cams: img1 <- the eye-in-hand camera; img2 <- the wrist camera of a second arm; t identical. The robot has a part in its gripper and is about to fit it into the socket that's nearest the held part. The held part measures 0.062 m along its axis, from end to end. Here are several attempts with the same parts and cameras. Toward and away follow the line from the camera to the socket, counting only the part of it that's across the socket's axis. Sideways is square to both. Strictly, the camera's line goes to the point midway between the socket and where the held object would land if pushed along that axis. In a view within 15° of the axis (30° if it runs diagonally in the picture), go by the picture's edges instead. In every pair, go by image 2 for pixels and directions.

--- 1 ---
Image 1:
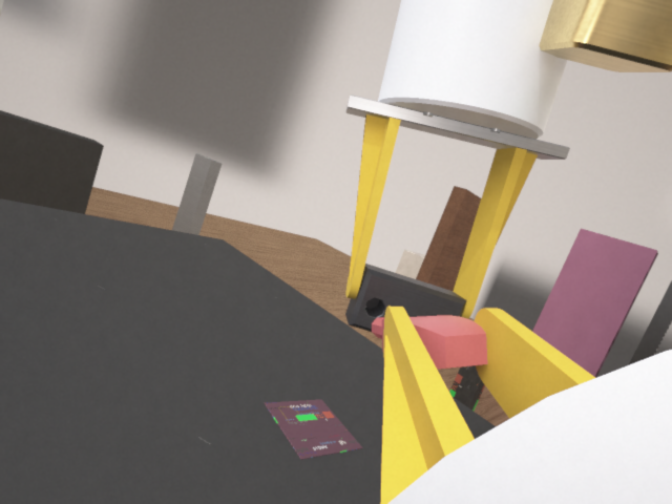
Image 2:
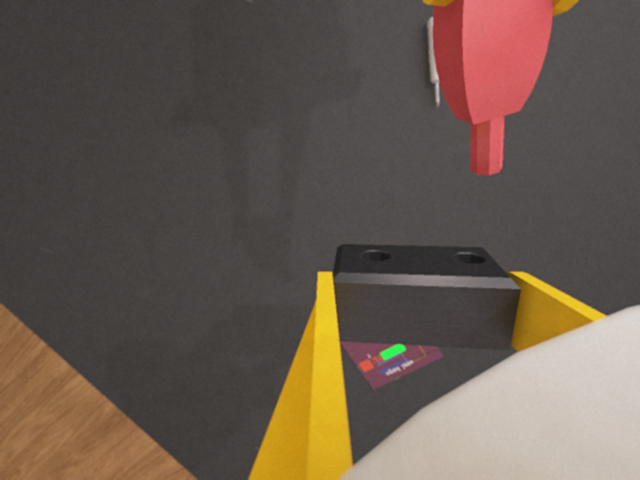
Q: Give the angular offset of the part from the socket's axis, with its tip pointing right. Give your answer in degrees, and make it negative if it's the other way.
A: +5
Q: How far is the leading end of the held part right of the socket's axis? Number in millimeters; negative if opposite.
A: +1.5
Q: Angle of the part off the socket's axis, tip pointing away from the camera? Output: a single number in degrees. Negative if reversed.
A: +18

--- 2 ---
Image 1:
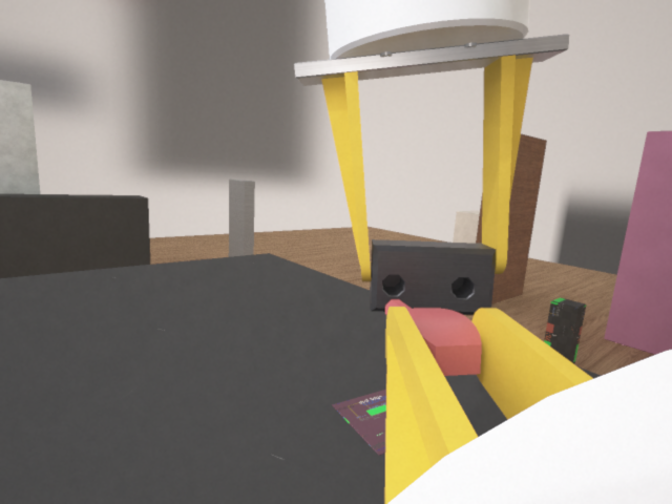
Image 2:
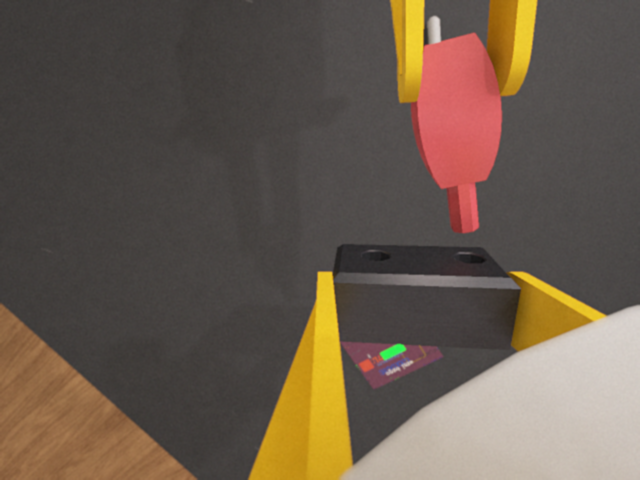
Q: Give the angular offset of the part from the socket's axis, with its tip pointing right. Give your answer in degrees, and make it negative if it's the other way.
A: +11
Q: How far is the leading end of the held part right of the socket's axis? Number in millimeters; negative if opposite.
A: -2.8
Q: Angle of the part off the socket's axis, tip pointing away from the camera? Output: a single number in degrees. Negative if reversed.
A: +7

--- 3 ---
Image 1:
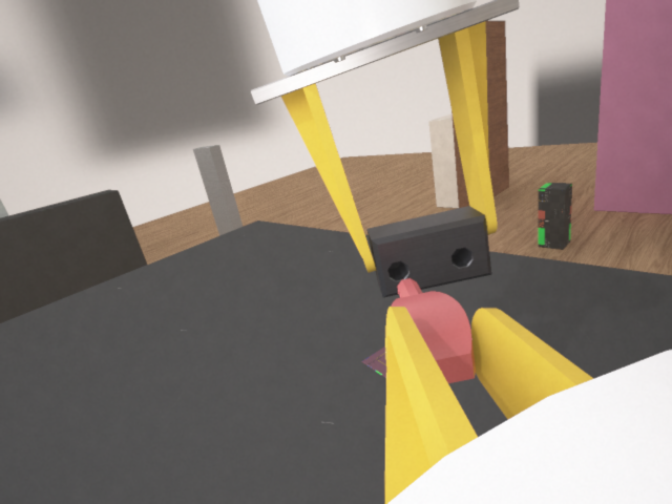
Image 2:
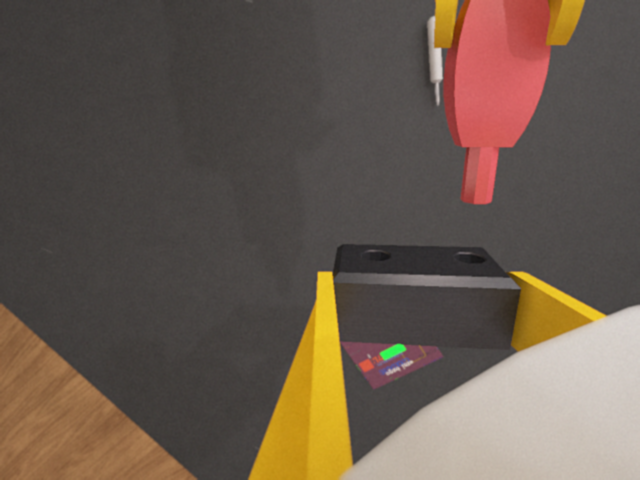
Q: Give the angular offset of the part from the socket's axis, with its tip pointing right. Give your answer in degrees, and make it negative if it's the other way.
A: 0
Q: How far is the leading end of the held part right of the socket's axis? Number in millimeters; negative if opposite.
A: -0.4
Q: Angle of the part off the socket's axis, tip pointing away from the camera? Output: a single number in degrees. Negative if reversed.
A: 0
